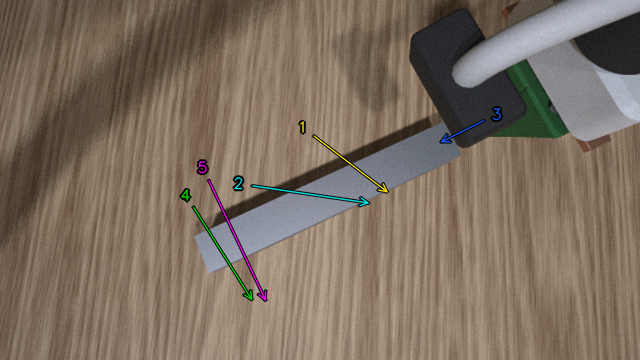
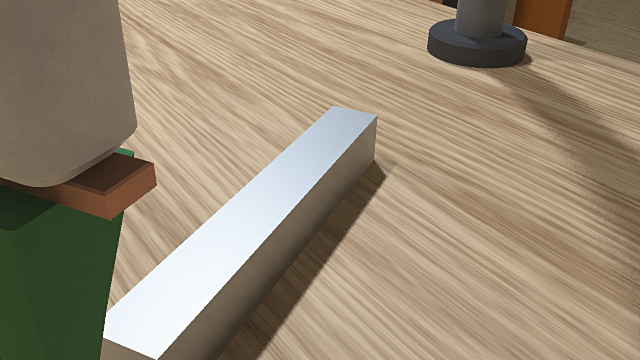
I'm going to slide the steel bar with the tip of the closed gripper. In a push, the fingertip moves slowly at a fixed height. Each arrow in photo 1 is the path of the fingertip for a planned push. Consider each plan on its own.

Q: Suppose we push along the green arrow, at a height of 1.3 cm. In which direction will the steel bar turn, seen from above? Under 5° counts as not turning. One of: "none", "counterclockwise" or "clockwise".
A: counterclockwise

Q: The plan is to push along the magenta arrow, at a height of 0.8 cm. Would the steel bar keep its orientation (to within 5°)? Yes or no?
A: No
